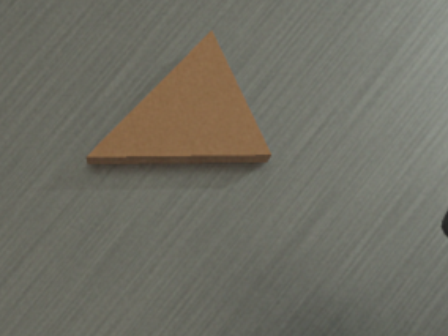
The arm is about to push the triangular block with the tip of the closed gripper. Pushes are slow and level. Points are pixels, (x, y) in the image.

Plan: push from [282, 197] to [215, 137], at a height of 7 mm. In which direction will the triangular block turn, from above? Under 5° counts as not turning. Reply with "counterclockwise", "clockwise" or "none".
counterclockwise
